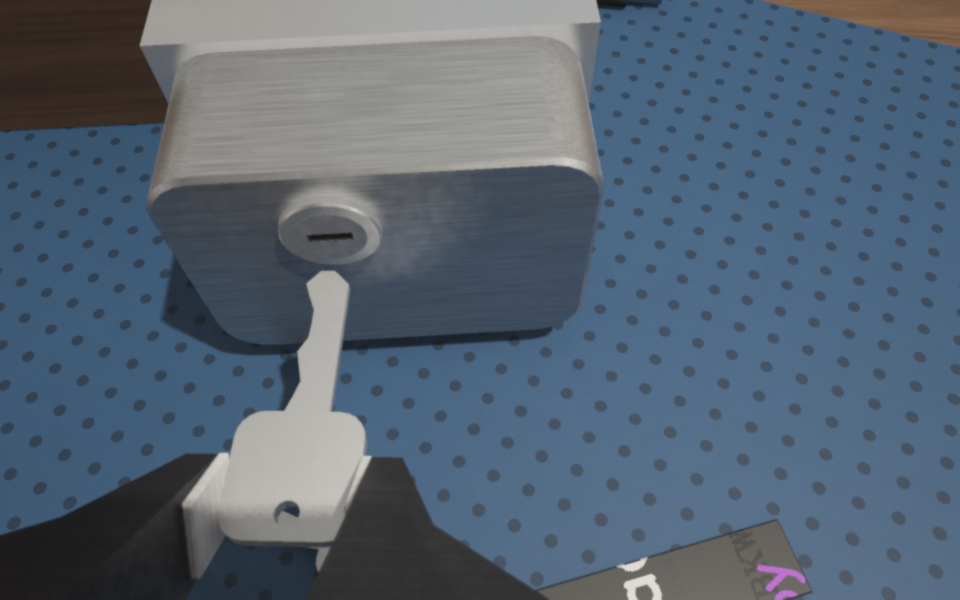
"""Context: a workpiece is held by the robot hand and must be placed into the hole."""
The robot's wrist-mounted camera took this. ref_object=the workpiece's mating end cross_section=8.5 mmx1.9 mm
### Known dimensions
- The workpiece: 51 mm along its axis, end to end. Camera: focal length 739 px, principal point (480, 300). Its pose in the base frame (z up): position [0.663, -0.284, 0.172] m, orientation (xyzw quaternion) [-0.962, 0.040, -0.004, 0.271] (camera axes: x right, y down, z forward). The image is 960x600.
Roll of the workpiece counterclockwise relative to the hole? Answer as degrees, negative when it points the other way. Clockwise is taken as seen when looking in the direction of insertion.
-1
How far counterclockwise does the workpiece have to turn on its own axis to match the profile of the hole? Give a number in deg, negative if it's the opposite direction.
1
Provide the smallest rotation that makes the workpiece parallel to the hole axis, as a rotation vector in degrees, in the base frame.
[2, 0, 5]
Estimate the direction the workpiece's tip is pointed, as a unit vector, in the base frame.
[0.10, 0.99, -0.04]
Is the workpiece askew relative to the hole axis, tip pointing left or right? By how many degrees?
Right, 5 deg
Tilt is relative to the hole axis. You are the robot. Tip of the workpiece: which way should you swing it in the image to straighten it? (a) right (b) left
b
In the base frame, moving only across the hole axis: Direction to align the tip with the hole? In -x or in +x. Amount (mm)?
-x, 0.1 mm
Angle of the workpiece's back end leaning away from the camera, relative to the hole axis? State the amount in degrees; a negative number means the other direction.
-1
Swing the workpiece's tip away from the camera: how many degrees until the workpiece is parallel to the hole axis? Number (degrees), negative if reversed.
-1
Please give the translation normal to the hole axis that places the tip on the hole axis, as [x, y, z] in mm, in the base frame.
[-0.1, 0.0, 0.0]
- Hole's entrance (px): (330, 237)
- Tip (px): (329, 273)
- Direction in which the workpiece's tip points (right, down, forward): [0.02, -0.83, 0.56]
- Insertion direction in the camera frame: [-0.06, -0.85, 0.52]
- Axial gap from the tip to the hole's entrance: 8.7 mm
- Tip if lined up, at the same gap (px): (328, 273)
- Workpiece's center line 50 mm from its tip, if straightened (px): (313, 541)
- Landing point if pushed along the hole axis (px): (331, 237)
